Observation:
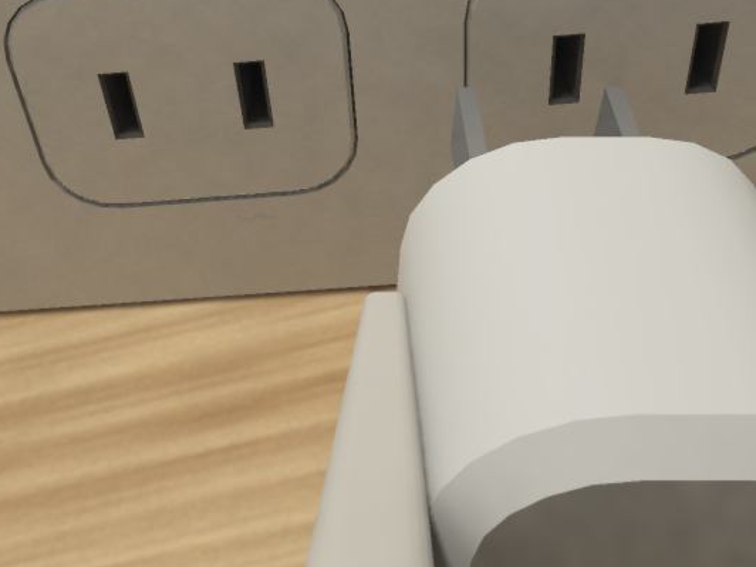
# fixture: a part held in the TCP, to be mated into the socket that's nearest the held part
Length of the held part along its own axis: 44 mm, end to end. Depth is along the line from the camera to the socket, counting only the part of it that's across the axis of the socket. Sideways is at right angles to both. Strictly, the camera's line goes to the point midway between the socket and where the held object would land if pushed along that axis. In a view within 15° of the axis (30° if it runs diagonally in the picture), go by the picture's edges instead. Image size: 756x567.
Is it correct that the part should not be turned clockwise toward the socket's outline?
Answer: Yes
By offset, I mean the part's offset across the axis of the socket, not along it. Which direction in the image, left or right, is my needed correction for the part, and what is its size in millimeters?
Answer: Right, 9.8 mm
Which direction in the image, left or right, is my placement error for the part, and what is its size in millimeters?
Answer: Left, 9.8 mm
